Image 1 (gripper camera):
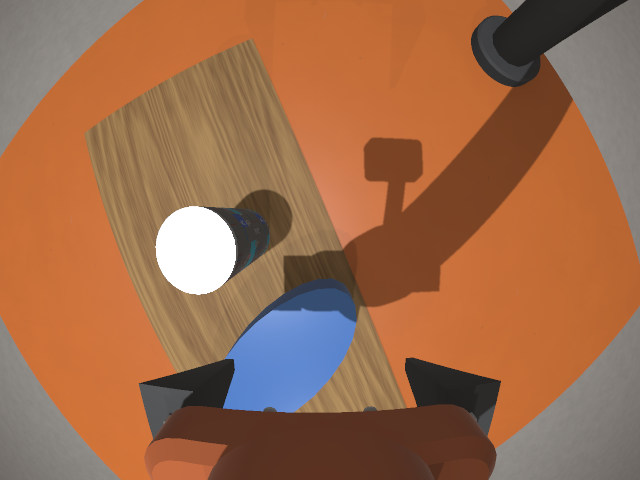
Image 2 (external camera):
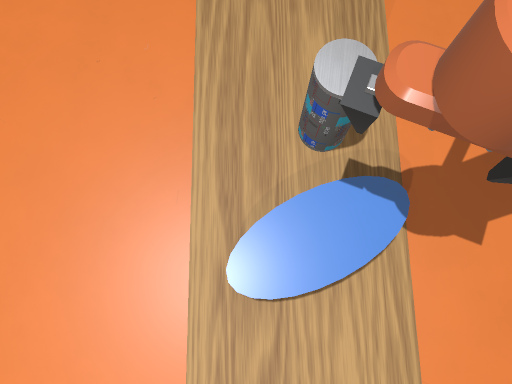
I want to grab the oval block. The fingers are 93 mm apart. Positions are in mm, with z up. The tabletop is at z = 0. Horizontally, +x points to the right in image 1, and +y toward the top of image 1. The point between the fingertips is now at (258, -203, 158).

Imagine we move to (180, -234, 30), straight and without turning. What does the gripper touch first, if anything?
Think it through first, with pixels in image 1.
Path of the gripper's tip: (319, 367) to (237, 333)
Height above the table: 158 mm to 30 mm
After 139 mm, a finger hits the oval block at (292, 333).
Answer: The oval block

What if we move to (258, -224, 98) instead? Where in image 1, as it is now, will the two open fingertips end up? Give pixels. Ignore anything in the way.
(256, 354) and (382, 354)

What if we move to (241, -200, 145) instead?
(210, 348) and (369, 350)

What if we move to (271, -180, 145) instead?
(258, 318) and (422, 315)

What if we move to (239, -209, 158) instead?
(202, 372) and (369, 375)
